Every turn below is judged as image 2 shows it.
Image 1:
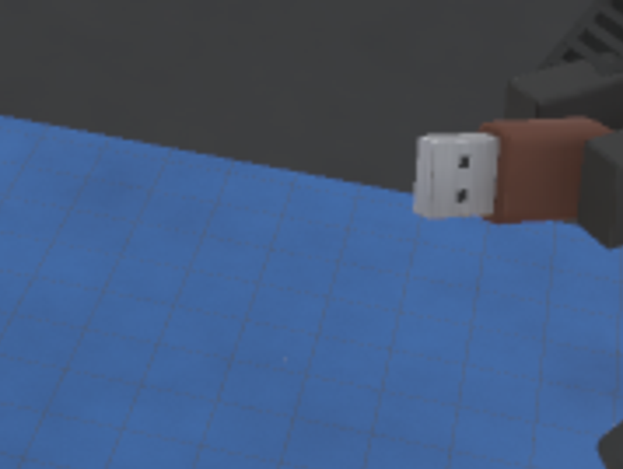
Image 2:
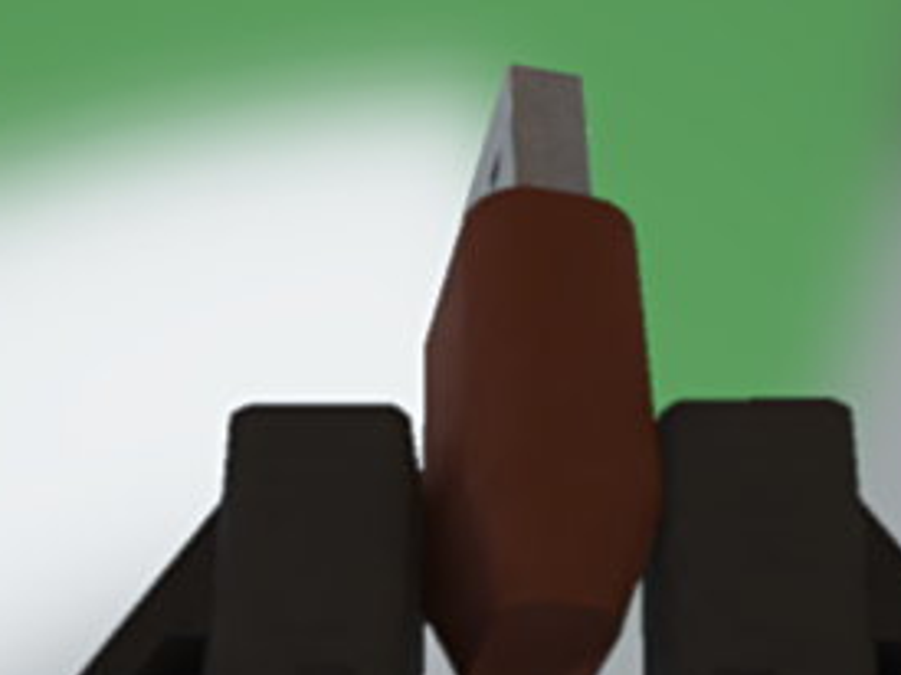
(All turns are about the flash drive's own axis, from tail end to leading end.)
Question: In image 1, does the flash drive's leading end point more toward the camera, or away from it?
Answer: toward

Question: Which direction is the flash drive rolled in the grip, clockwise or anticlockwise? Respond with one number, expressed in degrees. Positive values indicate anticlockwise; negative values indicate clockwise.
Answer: -16

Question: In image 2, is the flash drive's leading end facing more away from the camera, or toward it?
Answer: away

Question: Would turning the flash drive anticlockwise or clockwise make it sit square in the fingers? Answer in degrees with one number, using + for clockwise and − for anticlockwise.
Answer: -16
